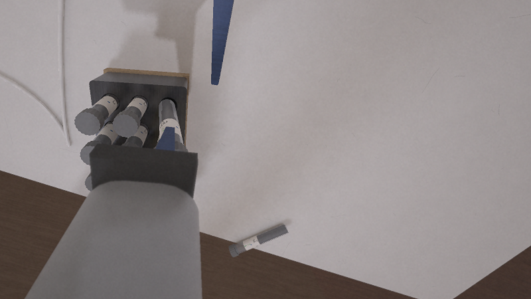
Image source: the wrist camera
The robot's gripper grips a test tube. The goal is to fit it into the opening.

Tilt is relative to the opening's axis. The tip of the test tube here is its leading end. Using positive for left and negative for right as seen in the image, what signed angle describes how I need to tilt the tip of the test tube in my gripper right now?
-7°
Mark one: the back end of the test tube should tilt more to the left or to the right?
left
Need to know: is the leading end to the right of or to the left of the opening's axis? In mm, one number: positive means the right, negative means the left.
-1
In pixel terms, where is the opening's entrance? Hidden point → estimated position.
[168, 106]
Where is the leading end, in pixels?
[167, 106]
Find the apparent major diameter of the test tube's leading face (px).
15 px
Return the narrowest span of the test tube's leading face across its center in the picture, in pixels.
14 px
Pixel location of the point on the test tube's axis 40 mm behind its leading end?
[168, 121]
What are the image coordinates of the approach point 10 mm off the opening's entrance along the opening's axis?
[167, 109]
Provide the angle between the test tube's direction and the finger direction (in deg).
8°
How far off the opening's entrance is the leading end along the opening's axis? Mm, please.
Hard to tell at this size: probably 5 to 31 mm. A closer look would help.
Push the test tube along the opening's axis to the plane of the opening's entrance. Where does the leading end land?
[167, 104]
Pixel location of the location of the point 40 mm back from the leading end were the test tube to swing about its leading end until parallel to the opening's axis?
[162, 121]
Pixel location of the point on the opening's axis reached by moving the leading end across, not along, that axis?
[167, 108]
